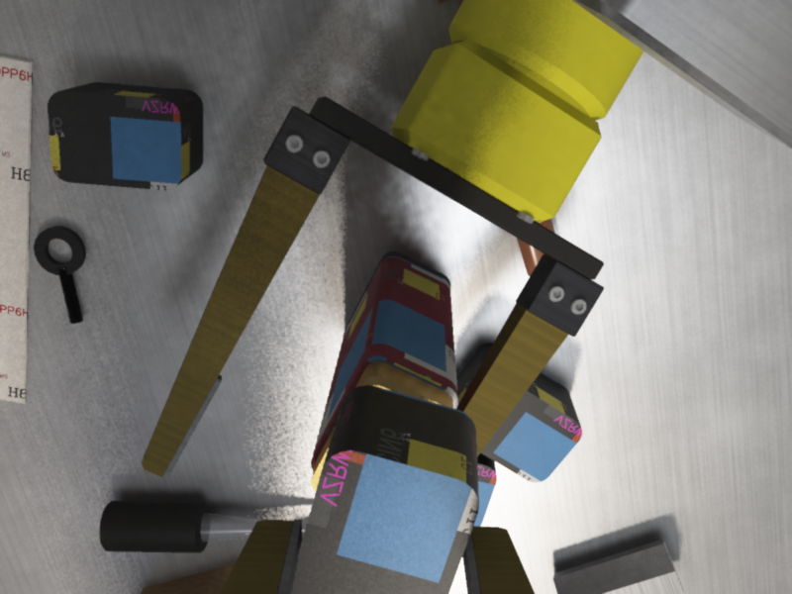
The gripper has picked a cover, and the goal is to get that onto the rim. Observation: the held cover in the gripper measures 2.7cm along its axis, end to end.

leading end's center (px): [390, 481]
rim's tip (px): [381, 451]
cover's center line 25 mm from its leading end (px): [379, 552]
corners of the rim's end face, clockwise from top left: [369, 371], [459, 413], [392, 526], [306, 488]
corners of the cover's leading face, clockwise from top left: [349, 378], [483, 415], [427, 576], [303, 541]
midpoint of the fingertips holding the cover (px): [381, 531]
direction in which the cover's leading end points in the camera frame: [0.07, -0.32, 0.94]
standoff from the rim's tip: 29.9 mm
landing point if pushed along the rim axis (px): [395, 414]

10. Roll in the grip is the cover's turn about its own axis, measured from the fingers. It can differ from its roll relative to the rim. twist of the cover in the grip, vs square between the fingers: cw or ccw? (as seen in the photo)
cw

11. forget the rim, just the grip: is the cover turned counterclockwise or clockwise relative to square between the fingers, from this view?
clockwise

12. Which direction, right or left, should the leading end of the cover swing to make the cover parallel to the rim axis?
left

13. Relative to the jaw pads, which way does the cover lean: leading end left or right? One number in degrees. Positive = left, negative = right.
-4.0

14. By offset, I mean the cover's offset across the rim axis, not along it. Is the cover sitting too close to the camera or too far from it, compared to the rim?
Too close

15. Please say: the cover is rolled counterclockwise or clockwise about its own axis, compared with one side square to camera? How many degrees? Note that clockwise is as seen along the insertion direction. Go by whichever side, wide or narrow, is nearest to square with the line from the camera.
clockwise, 7.7°

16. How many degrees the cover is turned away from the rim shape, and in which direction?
11.1° counterclockwise

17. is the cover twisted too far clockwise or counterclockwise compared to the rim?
counterclockwise
